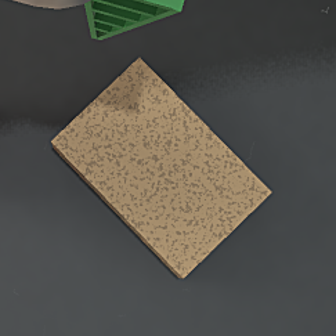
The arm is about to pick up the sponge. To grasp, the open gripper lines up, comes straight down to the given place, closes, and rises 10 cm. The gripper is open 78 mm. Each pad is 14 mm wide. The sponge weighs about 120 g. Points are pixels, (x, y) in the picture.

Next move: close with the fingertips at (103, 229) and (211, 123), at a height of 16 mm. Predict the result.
It's held firmly, and lifts cleanly.
